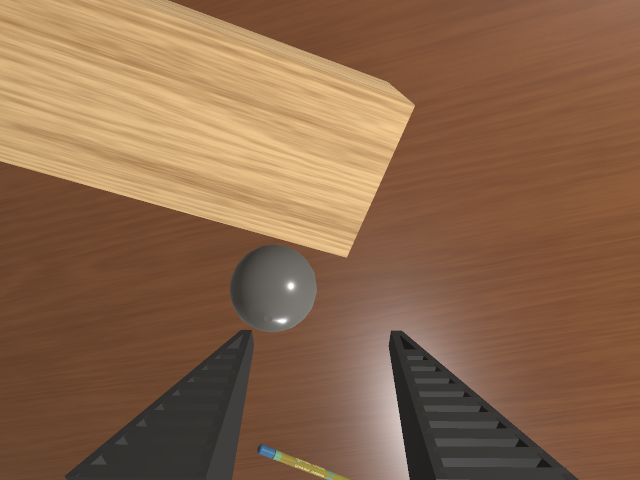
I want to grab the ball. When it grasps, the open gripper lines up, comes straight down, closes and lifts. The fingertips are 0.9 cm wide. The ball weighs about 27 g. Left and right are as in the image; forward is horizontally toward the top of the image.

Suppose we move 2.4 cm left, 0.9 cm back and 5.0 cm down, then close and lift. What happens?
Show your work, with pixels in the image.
Open fingertips: (224, 277) and (325, 277)
Their height above the table: 1.7 cm
Way in: clear.
The fingers overlap it by 2.7 cm from their tips.
Width at the pads: 4.3 cm
Once gripped, the pads press on it head-on.
Weight: about 27 g
Center of mass: (273, 287), 0.3 cm horizontally from the middle of where it's gripped
The pads can hold that.
Answer: It's held firmly, and lifts cleanly.

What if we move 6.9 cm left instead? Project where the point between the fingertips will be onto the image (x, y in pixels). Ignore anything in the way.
(142, 337)

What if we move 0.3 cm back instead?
(321, 342)

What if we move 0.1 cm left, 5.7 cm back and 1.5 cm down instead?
(318, 394)

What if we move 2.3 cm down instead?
(321, 297)

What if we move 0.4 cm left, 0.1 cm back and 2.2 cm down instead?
(312, 300)

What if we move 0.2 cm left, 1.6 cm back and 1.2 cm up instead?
(315, 390)
